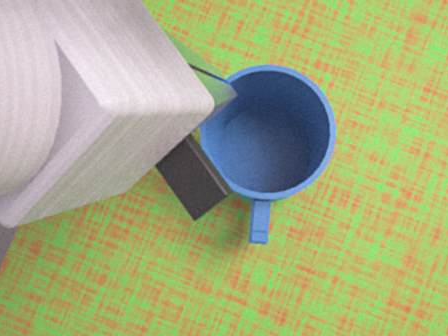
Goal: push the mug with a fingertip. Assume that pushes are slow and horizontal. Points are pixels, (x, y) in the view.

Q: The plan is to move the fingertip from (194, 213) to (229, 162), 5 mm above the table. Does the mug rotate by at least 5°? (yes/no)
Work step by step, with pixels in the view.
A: In the view, it goes mostly up.
The center of mass is at (264, 153). Projected to the push's height, it's at (263, 159).
The push's line passes left of the center of mass.
Pushing up, left of the center of mass, turns it clockwise.
Answer: yes
